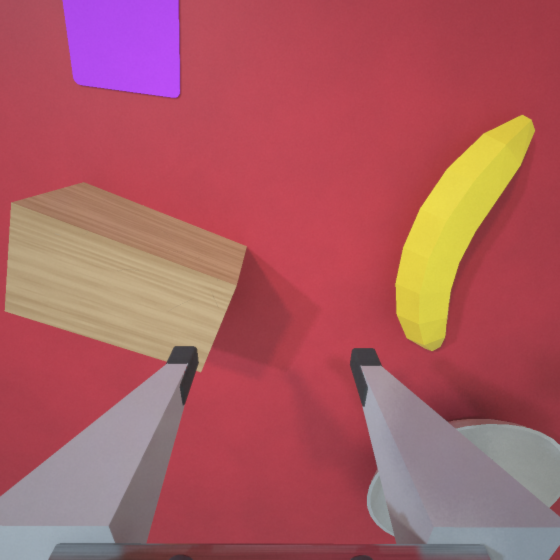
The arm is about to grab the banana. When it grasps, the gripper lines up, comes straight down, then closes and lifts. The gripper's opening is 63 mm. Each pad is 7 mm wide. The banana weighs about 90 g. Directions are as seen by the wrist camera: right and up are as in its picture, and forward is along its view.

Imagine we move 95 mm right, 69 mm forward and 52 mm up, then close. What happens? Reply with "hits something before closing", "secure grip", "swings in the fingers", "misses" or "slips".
secure grip

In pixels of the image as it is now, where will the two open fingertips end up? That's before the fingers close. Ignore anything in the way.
(376, 247) and (475, 249)

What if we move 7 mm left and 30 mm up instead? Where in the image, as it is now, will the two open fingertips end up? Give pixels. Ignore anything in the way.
(181, 282) and (333, 284)

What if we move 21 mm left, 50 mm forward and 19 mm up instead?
(184, 300) and (294, 302)

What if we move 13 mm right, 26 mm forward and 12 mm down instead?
(237, 366) and (364, 368)

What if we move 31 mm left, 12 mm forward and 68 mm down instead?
(135, 498) and (275, 499)
